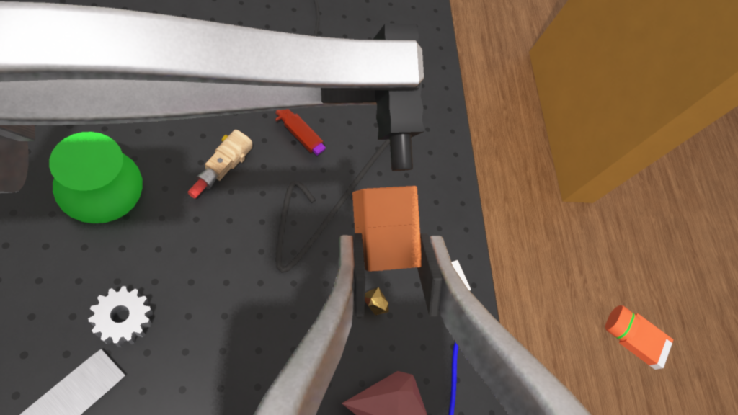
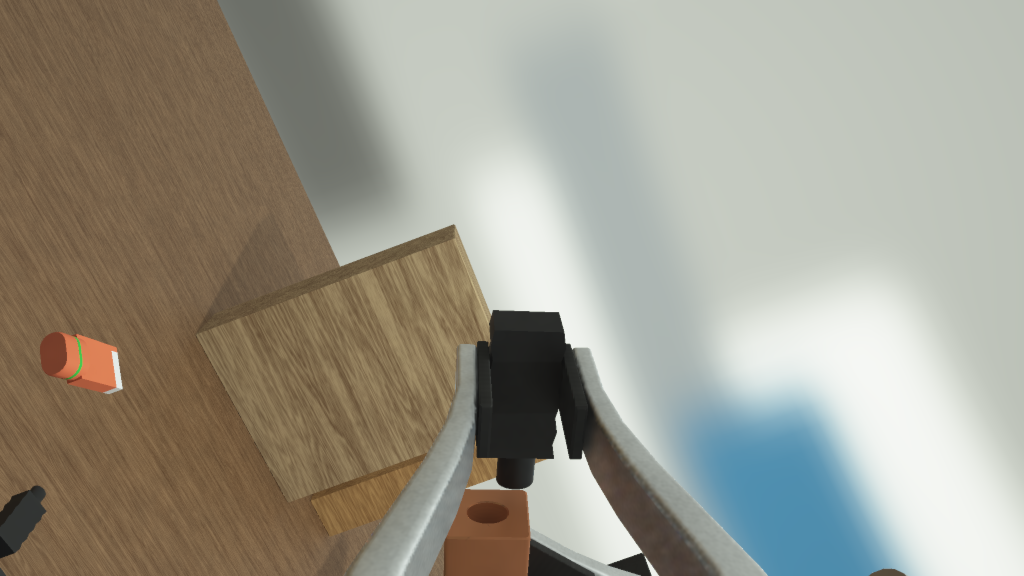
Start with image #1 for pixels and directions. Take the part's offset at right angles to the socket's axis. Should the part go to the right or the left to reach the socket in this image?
The left
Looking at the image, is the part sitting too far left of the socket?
No
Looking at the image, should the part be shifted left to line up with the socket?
Yes
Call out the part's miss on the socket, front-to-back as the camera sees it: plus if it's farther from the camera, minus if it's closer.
-4.7 mm
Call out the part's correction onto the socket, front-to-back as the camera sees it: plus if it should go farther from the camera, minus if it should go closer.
+4.7 mm
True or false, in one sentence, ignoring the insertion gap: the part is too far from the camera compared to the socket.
False, it is not too far from the camera.
